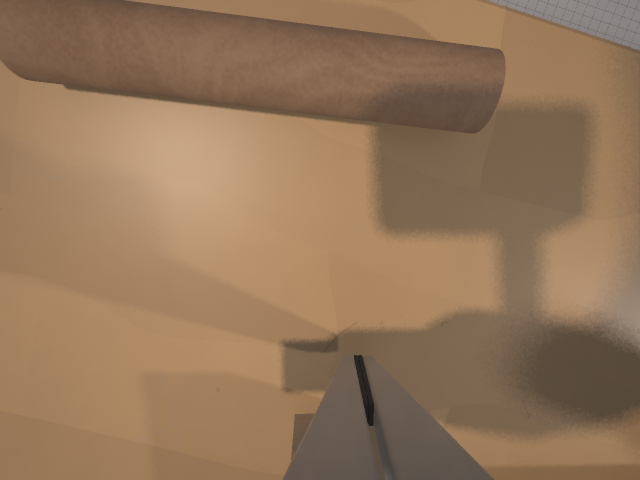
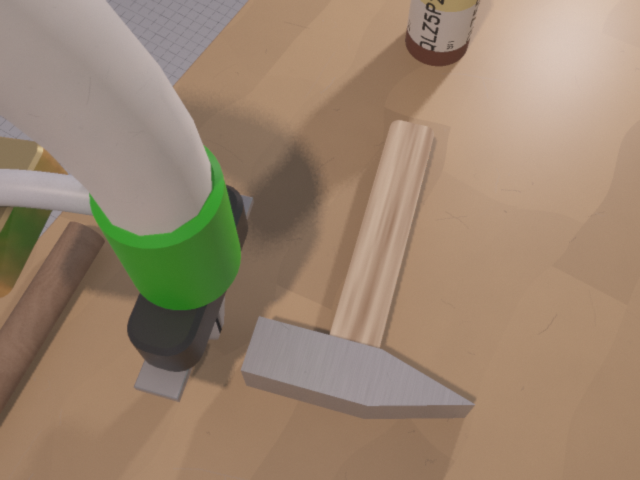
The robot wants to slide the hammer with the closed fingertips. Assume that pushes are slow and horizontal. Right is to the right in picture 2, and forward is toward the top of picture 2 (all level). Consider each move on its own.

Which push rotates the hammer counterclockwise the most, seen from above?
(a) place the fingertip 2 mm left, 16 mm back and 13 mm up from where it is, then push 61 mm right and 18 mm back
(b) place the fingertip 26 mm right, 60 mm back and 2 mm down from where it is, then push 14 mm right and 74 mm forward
(a)

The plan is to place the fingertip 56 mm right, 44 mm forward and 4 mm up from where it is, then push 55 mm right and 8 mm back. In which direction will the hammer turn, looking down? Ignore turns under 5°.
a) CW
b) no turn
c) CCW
a

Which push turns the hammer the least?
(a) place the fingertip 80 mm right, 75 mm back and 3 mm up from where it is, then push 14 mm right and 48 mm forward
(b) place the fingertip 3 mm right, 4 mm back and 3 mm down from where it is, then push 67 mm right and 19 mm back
(b)

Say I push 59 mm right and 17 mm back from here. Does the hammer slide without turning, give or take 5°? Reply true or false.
true

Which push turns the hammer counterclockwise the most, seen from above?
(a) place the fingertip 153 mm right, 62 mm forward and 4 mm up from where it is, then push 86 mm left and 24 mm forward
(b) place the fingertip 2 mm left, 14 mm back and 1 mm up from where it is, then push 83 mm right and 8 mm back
(a)

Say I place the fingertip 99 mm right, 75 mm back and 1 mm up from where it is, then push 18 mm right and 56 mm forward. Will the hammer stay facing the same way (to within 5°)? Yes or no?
No

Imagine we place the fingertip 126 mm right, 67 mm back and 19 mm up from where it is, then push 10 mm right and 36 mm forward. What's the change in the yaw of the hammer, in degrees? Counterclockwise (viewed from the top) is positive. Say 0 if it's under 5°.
17

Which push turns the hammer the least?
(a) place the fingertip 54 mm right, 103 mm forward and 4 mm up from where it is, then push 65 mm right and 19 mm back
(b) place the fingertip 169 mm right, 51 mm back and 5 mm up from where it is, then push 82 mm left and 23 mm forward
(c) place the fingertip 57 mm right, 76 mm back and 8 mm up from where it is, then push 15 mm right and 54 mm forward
(c)

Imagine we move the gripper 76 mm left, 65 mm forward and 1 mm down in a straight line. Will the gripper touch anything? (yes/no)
yes
